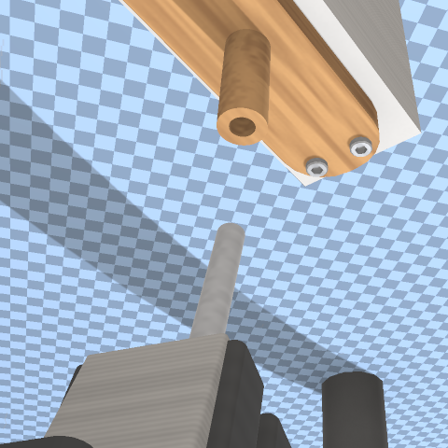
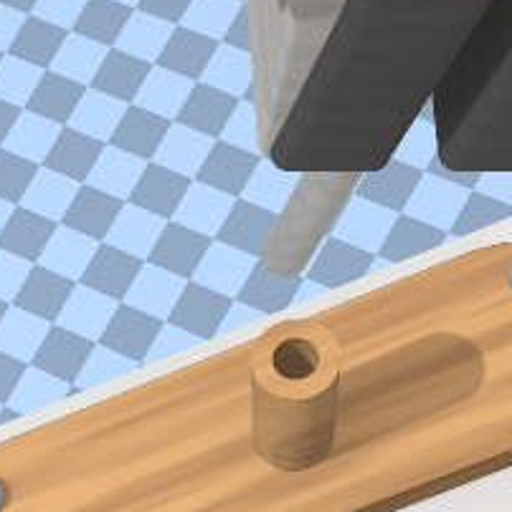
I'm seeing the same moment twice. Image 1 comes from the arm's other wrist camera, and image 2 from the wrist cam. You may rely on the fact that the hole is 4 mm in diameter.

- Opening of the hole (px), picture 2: [295, 358]

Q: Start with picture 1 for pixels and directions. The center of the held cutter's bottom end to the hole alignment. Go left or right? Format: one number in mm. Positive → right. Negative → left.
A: 0

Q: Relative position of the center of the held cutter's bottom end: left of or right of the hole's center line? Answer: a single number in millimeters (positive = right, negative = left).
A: 0

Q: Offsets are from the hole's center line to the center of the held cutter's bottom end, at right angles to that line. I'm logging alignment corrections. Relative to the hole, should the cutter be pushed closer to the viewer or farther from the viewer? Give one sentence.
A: It should be pushed closer to the viewer.

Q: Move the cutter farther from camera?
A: No
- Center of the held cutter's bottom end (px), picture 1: [231, 232]

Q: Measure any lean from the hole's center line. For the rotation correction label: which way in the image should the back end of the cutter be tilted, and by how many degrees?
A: Right, 5°

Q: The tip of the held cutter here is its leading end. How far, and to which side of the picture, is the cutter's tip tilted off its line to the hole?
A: 5° to the right
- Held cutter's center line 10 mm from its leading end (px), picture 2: [318, 198]
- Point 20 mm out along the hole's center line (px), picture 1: [234, 230]
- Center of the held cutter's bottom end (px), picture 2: [283, 257]
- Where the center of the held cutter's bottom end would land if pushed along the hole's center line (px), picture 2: [281, 350]
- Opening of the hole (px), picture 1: [242, 127]
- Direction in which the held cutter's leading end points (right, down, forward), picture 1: [0.00, -0.57, 0.82]
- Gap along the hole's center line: 19 mm
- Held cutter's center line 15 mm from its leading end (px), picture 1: [213, 309]

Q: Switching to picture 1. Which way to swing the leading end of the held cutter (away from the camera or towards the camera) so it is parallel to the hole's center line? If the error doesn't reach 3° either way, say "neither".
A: Towards
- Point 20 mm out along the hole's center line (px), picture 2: [298, 262]
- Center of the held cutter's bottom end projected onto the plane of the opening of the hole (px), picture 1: [239, 133]
